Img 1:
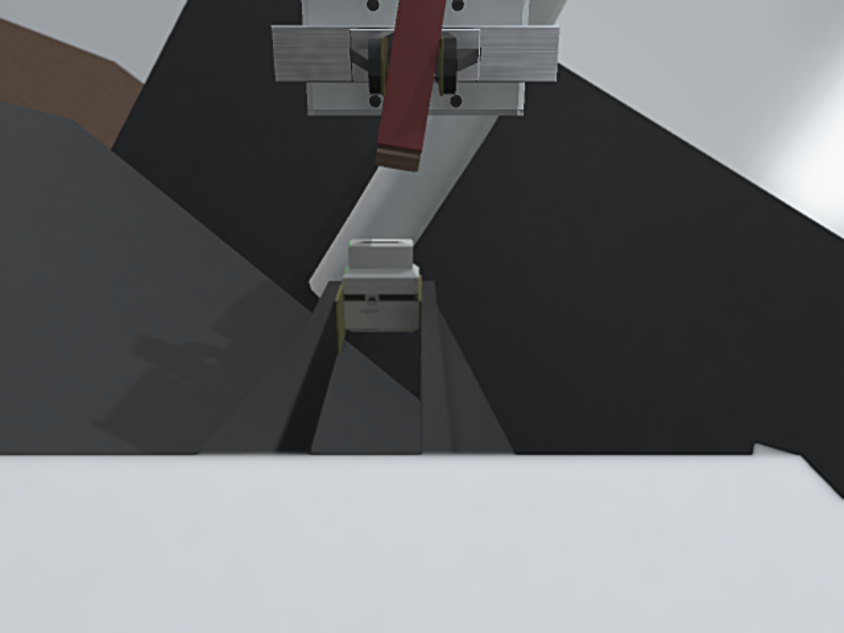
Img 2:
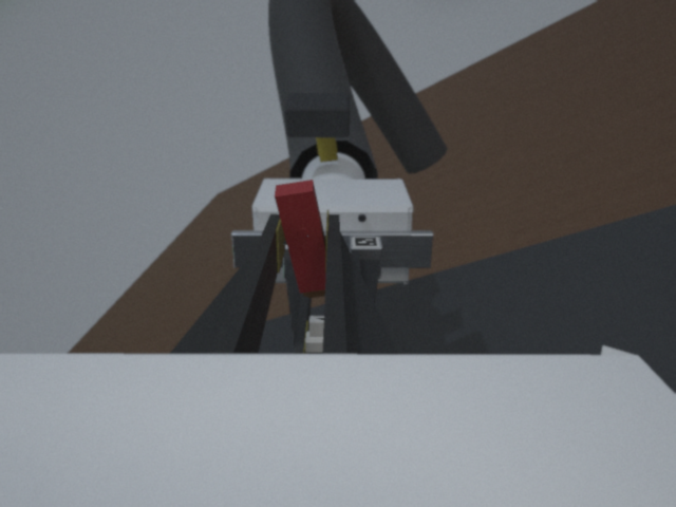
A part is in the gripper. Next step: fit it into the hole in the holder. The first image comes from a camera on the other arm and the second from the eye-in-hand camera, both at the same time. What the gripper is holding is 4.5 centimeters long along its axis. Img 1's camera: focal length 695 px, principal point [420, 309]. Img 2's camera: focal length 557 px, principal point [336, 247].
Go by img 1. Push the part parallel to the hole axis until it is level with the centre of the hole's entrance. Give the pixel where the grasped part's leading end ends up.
[397, 228]
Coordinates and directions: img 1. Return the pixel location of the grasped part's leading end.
[396, 169]
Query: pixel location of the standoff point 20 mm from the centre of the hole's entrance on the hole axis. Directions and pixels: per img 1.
[379, 163]
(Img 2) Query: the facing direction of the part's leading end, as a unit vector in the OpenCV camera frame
[0.16, 0.79, 0.59]
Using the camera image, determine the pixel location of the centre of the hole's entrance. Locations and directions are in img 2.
[330, 318]
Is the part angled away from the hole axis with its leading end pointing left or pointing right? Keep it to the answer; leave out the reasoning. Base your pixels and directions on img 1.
Left
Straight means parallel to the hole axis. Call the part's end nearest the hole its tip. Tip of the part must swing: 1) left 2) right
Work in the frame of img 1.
2
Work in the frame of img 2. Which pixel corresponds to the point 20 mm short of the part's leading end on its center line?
[309, 251]
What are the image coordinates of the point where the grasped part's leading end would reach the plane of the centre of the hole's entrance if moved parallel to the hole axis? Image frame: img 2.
[319, 335]
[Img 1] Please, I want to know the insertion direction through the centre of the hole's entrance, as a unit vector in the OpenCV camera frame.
[0.00, 0.93, 0.37]
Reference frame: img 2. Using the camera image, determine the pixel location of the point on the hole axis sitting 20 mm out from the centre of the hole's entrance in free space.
[330, 271]
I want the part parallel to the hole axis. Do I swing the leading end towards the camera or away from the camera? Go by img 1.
Away
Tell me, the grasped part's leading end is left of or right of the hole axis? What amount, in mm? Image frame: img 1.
4 mm right
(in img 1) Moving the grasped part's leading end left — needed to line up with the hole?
Yes
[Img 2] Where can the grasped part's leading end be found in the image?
[319, 295]
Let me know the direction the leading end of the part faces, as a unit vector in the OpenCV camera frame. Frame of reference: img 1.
[-0.16, 0.98, 0.09]
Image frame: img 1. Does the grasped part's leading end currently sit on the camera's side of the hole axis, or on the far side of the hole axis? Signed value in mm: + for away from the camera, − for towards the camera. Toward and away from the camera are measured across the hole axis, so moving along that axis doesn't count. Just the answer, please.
13
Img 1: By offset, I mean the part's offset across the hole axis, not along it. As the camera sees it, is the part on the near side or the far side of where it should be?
the far side
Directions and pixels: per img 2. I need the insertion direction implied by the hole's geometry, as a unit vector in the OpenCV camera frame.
[0.00, 0.94, 0.35]
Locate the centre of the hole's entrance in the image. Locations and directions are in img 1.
[380, 242]
